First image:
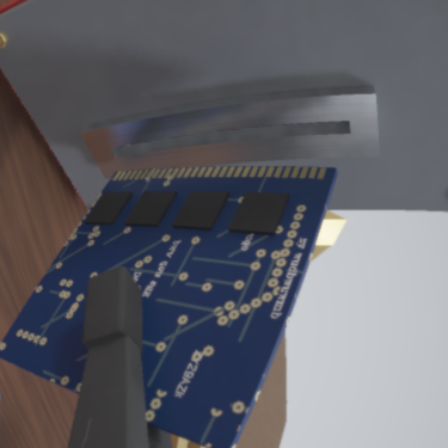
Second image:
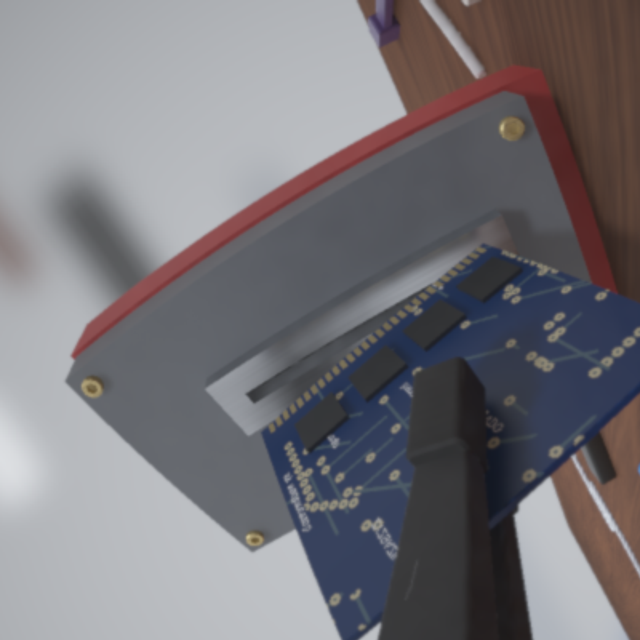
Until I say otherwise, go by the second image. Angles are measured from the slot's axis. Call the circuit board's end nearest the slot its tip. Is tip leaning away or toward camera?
away

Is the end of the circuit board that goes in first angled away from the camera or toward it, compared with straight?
away

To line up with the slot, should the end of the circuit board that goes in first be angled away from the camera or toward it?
toward

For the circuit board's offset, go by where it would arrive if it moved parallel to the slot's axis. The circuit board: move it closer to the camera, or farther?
Farther

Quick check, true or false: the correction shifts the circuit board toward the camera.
False

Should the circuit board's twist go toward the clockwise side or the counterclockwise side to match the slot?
clockwise

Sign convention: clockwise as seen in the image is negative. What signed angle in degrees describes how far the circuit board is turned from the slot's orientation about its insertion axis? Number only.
5.2

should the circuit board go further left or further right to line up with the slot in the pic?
further left

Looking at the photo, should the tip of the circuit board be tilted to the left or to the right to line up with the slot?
To the right.
